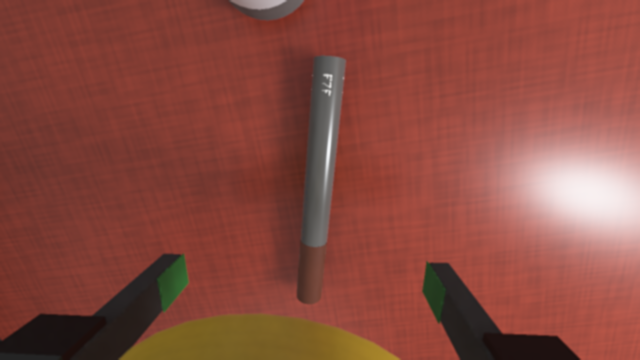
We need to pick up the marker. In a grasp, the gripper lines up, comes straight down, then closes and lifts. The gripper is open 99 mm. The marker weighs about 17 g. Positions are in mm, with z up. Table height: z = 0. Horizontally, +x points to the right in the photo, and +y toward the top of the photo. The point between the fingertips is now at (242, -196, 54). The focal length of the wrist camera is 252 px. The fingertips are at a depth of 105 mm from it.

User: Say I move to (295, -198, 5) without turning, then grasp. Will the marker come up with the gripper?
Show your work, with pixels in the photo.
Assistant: Open fingertips: (317, 223) and (484, 227)
Their height above the table: 5 mm
Way in: a finger hits the marker at (315, 220).
Answer: No
